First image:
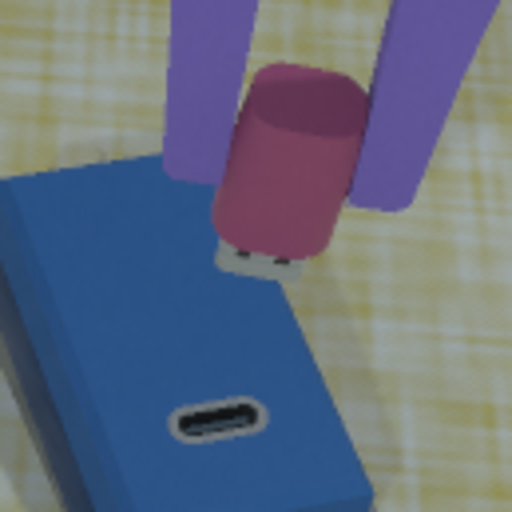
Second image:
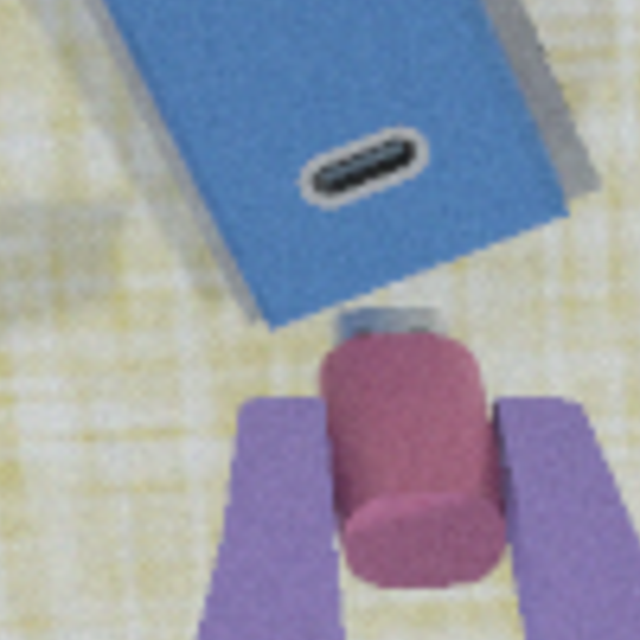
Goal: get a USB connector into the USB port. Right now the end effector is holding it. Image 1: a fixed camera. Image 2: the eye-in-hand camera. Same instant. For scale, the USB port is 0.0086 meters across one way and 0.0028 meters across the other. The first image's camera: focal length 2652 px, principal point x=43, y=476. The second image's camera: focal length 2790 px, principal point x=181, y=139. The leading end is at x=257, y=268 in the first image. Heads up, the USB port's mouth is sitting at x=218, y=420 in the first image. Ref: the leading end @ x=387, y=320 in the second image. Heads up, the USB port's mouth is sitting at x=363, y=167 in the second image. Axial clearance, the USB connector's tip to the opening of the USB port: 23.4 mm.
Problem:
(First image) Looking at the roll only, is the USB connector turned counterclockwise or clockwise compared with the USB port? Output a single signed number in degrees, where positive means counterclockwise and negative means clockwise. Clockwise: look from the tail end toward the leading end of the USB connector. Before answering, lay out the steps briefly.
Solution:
Across its leading end, its midline runs from x=214, y=260 to x=300, y=275
Matched to the USB port, that would run from x=216, y=275 to x=297, y=260
So it's rolled about 24° clockwise
So: -24
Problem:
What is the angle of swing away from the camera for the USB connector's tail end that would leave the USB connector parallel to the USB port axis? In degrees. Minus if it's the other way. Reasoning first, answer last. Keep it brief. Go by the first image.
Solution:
Leading end at x=257, y=268
20 mm back along its center line: x=299, y=131
If it were straight, that would be at x=295, y=118
The difference has a component of 11.5 px towards the camera
At about 8.2 px/mm, that's 11.5 / 8.2 = 1.4 mm
Its tail end leans asin(1.4 / 20) = 4° that way, so its leading end points away from the camera
So: +4
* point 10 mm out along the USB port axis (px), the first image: x=234, y=357
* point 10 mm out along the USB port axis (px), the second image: x=373, y=229
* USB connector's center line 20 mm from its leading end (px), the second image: x=417, y=499
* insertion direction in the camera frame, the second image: [-0.01, -0.45, 0.89]
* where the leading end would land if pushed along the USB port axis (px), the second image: x=364, y=167
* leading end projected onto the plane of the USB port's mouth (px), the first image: x=218, y=420
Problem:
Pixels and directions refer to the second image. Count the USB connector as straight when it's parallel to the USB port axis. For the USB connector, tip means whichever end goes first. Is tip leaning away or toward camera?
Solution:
toward
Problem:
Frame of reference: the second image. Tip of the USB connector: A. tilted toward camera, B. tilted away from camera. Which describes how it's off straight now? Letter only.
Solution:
A
